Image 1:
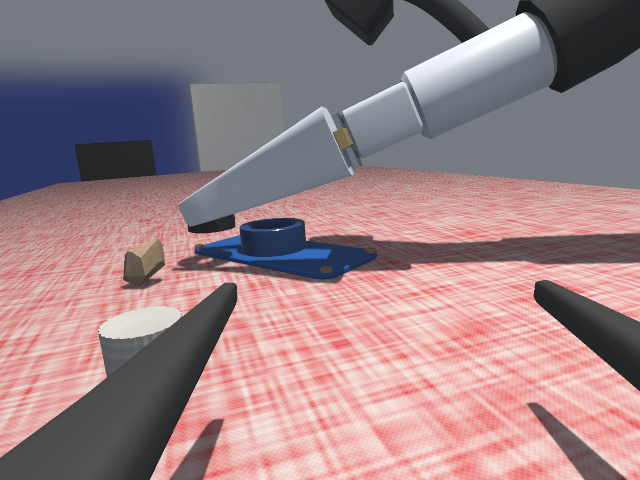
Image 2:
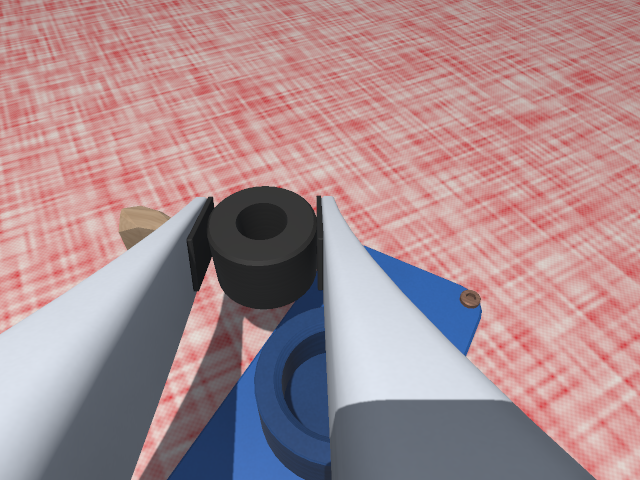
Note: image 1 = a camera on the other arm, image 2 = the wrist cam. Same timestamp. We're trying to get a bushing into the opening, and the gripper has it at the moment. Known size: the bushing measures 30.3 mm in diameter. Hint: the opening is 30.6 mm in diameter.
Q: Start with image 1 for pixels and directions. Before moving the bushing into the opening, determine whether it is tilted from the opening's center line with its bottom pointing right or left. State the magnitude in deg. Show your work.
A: Bottom at [212, 228]
10 mm back along its center line: [210, 213]
If it were straight, that would be at [210, 213]
The difference has a component of 0.0 px right
At about 1.59 px/mm, that's 0.0 / 1.59 = 0.0 mm
Its back end leans asin(0.0 / 10) = 0° that way
So: 0 deg

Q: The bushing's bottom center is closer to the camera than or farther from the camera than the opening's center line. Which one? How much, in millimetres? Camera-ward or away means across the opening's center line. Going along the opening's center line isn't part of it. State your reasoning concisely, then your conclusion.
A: Image 1: bottom at [212, 228], opening at [272, 223]
Image 2: bottom at [267, 267], opening at [339, 375]
Let g be the gap along the axis, d the offset away from image 1's camera, and s the offset to the right in image 1
s ≈ -39.7 mm
In image 1 it looks 0.4 mm out along the axis: 0.98 g + 0.18 d + 0.01 s = 0.4
In image 2 it looks -24.8 mm across the axis (right is positive): 0.89 d + 0.46 s = -24.8
Solving: g = 2.2 mm, d = -7.3 mm
So: Closer, 7.3 mm

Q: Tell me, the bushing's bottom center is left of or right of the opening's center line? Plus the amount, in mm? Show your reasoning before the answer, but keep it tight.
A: Bottom at [212, 228], opening at [272, 223]
Gap along the axis ≈ 2.3 mm
Pushed straight in, it lands at [212, 231]
Its miss has a component of 60.0 px left
Scale that way ≈ 1.51 px/mm
Offset = 60.0 / 1.51 = 39.7 mm
So: Left, 39.7 mm

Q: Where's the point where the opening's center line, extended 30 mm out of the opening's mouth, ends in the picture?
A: [268, 180]

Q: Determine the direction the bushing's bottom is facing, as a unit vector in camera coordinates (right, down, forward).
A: [0.06, 0.97, 0.22]

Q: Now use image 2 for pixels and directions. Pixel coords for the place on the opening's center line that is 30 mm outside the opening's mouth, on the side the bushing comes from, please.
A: [345, 312]

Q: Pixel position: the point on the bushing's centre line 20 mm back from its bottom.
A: [261, 222]

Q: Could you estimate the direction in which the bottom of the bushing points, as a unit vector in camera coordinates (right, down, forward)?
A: [-0.01, 0.67, 0.74]

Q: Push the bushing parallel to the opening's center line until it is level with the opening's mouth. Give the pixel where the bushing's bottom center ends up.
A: [267, 272]

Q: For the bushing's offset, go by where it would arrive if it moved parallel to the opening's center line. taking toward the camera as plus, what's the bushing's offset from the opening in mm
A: -35.5 mm

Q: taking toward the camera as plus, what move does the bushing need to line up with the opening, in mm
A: +35.5 mm
